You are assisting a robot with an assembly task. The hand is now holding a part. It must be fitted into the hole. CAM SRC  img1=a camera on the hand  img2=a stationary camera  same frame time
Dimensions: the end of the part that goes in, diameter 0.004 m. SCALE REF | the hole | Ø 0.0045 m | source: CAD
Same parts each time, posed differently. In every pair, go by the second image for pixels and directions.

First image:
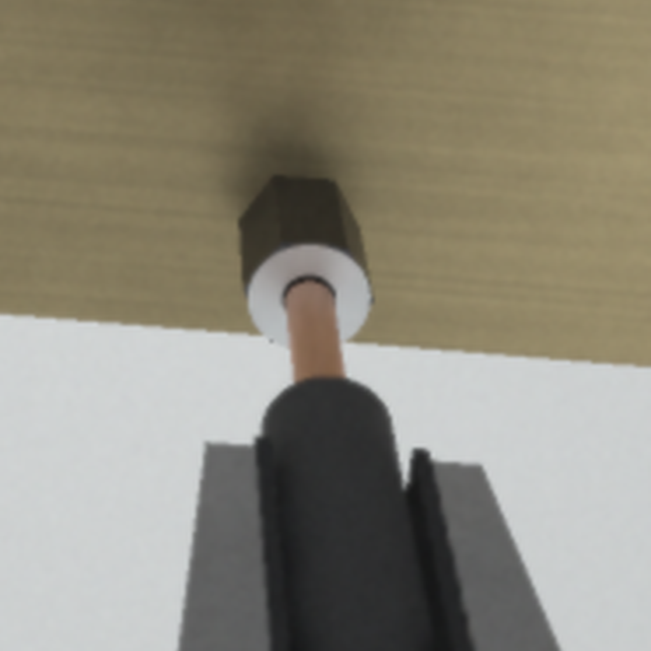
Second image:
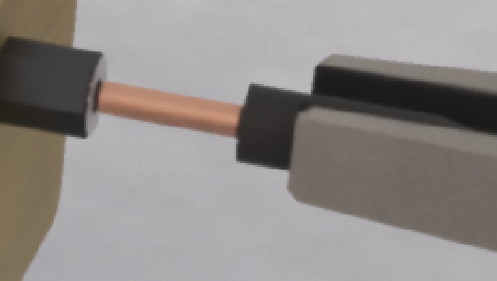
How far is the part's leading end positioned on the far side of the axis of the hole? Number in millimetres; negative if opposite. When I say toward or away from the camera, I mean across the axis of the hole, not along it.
0.0
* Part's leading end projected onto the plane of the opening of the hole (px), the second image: x=96, y=96
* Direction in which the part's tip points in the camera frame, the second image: [-0.94, -0.18, 0.28]

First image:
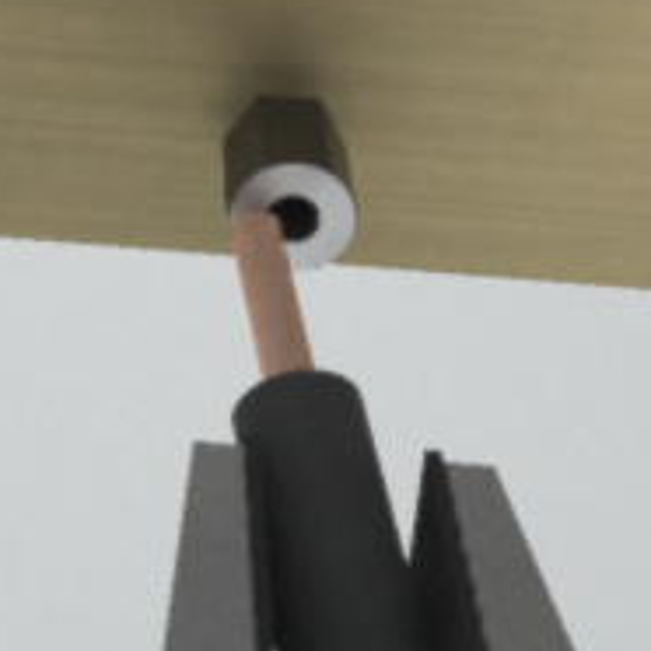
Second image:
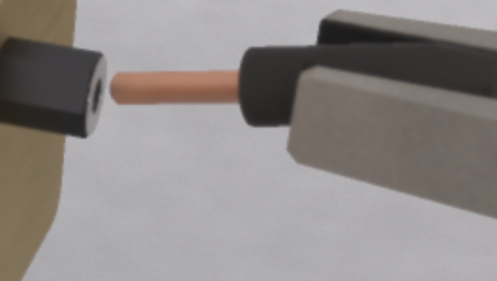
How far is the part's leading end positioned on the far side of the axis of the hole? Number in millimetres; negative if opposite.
2.9
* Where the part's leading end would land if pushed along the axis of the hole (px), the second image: x=102, y=86
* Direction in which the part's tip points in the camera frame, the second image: [-0.85, 0.00, 0.52]

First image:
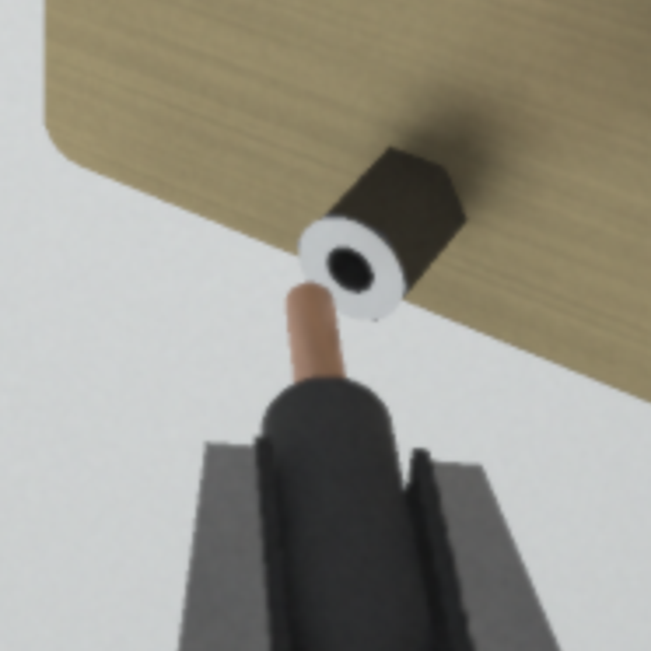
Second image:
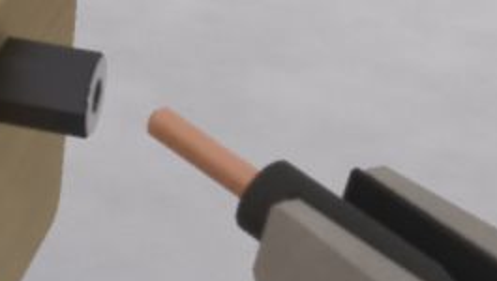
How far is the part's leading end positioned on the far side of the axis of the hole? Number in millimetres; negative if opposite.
0.8
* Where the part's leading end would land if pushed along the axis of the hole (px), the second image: x=95, y=108
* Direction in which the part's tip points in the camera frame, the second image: [-0.62, -0.49, 0.61]

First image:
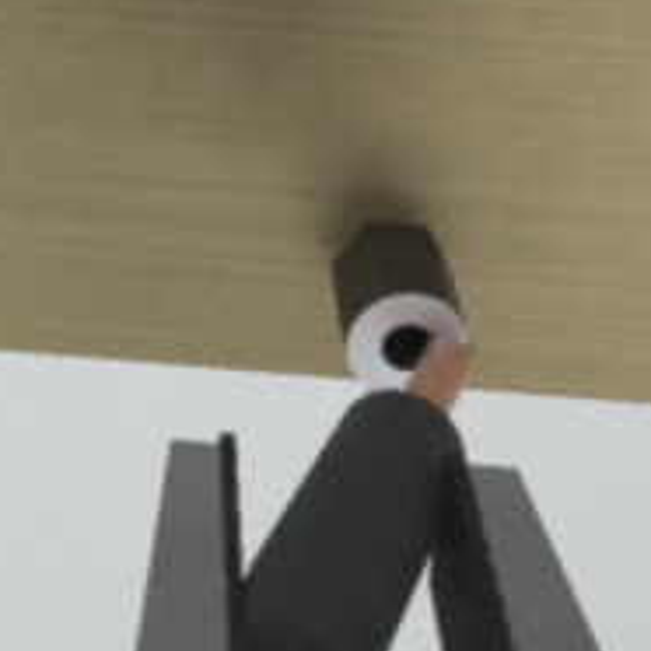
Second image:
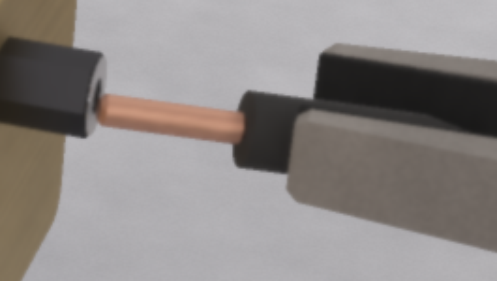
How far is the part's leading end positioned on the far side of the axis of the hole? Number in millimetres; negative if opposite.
-2.9
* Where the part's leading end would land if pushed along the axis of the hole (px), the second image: x=90, y=107
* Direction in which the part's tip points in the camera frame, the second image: [-0.99, -0.13, -0.10]

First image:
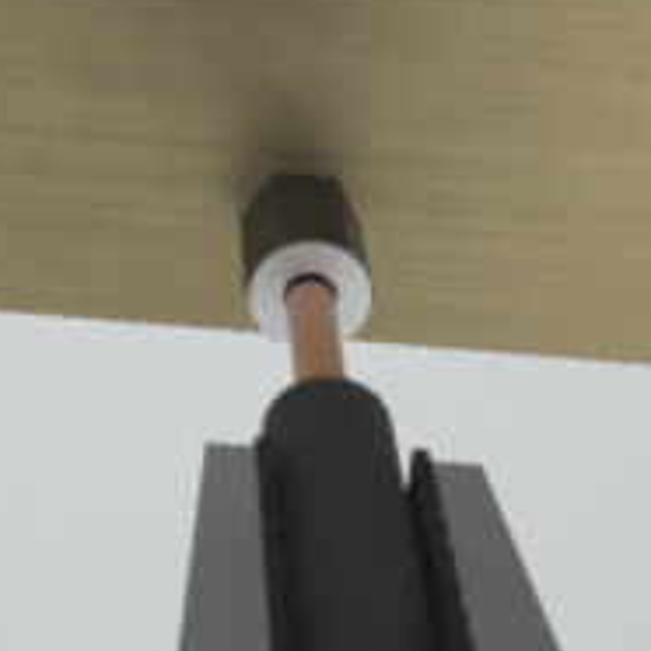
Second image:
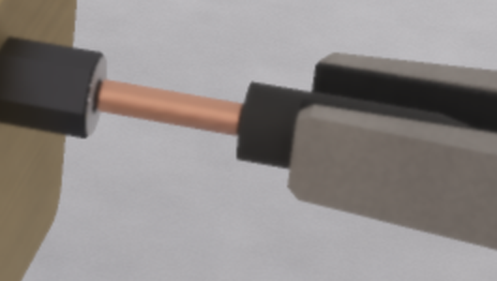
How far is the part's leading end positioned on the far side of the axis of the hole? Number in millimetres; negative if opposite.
-0.1
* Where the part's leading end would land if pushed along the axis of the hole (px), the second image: x=96, y=94
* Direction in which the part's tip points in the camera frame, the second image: [-0.95, -0.18, 0.27]

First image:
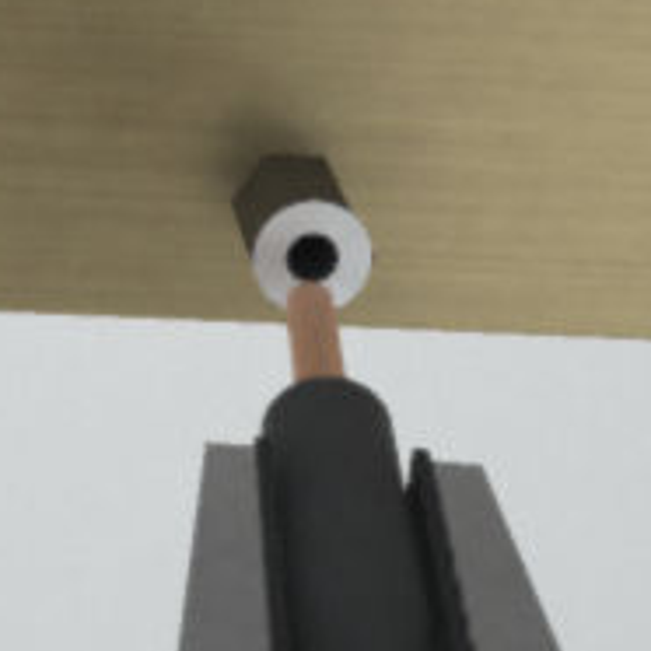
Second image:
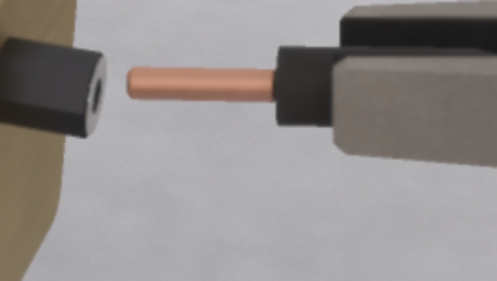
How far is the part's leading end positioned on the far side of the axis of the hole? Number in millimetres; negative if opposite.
-0.4
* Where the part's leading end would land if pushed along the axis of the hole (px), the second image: x=99, y=77
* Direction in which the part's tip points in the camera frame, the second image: [-0.96, -0.02, 0.27]
